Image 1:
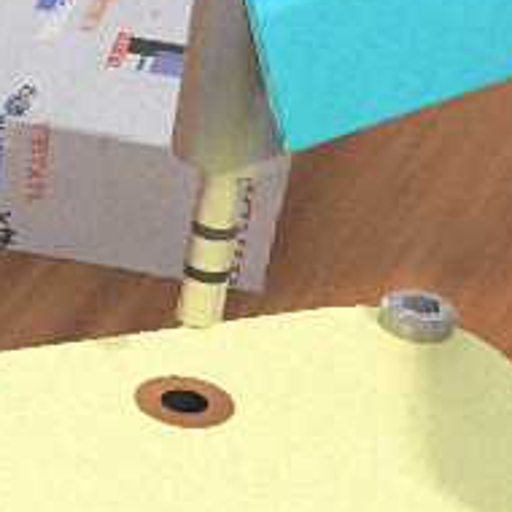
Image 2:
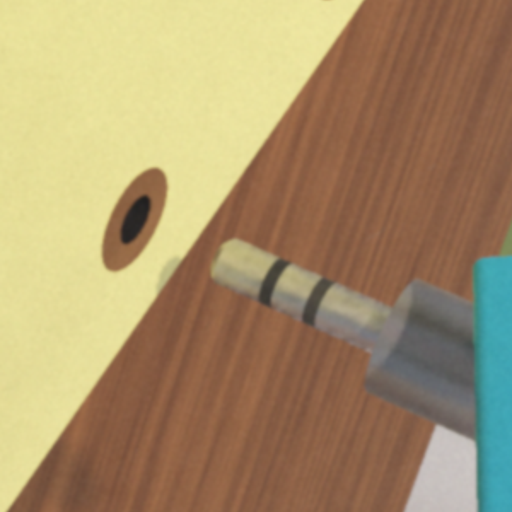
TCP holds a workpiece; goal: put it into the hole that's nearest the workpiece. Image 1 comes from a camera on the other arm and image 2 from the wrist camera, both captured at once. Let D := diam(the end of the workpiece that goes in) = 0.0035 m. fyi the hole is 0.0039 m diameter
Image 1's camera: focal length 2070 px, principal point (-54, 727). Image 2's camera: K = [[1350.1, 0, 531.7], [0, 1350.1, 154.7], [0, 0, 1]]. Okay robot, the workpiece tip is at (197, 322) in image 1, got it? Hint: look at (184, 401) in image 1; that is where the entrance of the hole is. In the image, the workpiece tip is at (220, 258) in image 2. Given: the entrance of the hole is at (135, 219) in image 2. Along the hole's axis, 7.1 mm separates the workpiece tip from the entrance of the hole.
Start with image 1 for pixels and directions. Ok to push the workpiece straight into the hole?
Yes. It's lined up and straight, so push it straight in.
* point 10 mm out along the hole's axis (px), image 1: (204, 289)
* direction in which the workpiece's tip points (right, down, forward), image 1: [-0.08, 0.77, 0.63]
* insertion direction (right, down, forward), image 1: [-0.08, 0.77, 0.64]
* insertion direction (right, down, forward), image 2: [-0.91, -0.37, 0.17]
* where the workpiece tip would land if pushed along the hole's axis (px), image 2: (135, 221)
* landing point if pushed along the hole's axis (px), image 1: (183, 400)
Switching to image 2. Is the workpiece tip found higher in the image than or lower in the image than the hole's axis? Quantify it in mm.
0 mm
